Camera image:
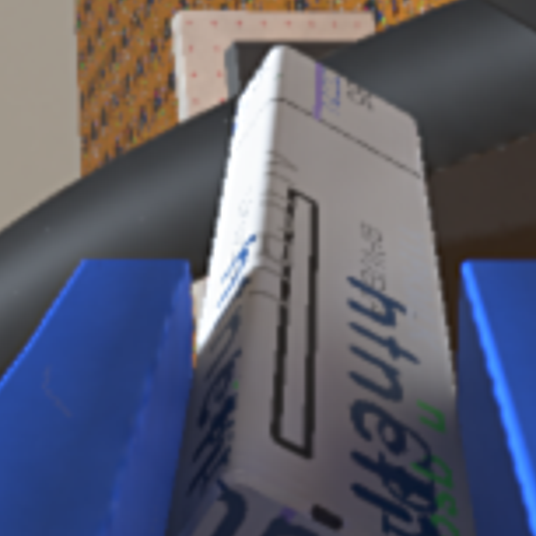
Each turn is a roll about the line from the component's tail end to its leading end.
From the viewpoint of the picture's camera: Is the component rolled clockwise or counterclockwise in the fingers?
Clockwise

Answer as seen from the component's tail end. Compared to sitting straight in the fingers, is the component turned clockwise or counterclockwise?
Clockwise

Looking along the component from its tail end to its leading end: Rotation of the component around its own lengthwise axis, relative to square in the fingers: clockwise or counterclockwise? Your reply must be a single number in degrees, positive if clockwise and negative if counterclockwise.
31
